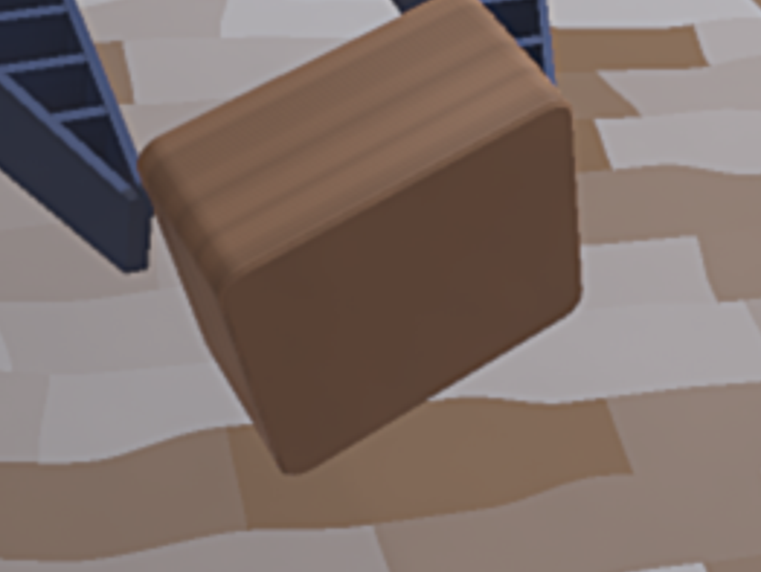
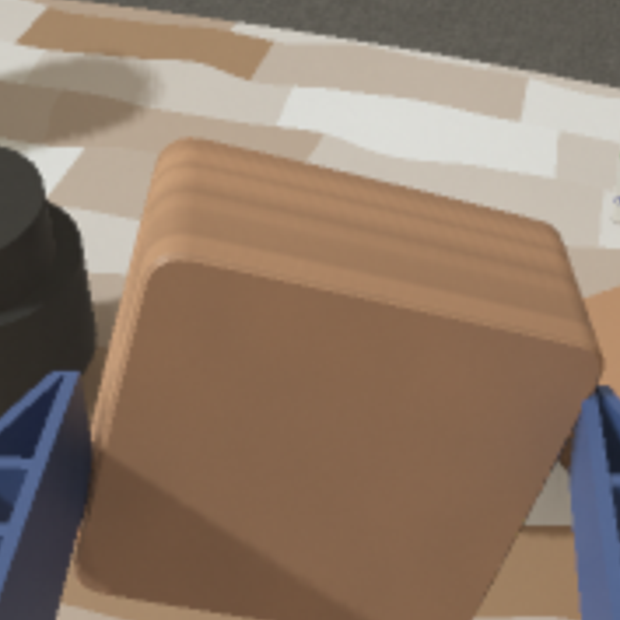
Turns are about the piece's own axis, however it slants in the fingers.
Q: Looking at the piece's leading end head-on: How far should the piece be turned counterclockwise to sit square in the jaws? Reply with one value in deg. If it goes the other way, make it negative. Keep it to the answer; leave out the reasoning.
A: -18
